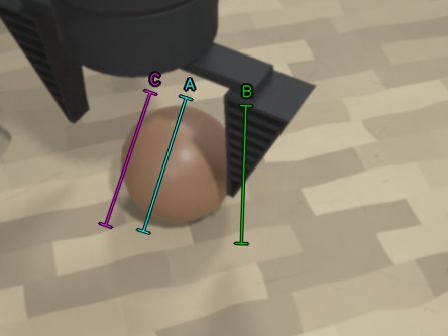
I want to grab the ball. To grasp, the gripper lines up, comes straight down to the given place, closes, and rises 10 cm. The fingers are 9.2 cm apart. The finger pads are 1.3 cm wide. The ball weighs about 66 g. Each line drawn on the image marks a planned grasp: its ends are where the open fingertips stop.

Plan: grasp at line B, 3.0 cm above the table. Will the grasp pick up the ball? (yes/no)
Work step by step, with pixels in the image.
Open fingertips: (241, 243) and (246, 105)
Way in: clear.
The fingers overlap it by 1.2 cm from their tips.
They meet a corner or a slope.
That's too steep for friction to hold.
Answer: no
